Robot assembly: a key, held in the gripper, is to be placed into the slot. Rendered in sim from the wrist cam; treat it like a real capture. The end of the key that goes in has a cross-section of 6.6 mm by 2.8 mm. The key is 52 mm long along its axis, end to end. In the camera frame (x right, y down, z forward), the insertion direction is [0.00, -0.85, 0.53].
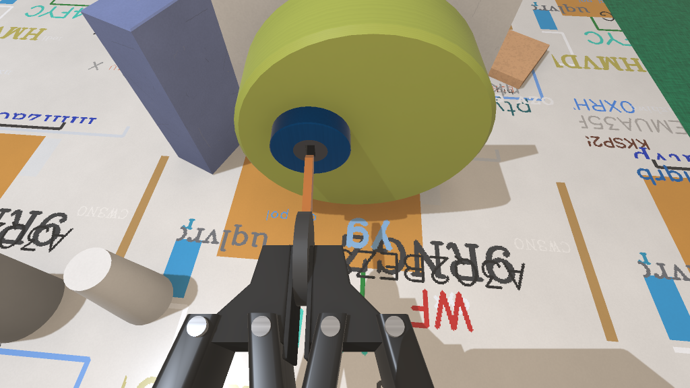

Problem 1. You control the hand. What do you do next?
It's lined up and straight, so slide it straight in.
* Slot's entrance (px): [310, 151]
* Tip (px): [309, 156]
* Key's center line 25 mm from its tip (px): [306, 218]
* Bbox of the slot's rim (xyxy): [304, 144, 315, 157]
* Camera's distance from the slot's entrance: 12.1 cm
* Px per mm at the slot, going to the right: 2.8
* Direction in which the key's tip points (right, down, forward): [-0.01, -0.84, 0.54]
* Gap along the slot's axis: 2.3 mm
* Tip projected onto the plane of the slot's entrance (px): [310, 151]
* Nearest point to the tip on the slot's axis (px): [310, 156]
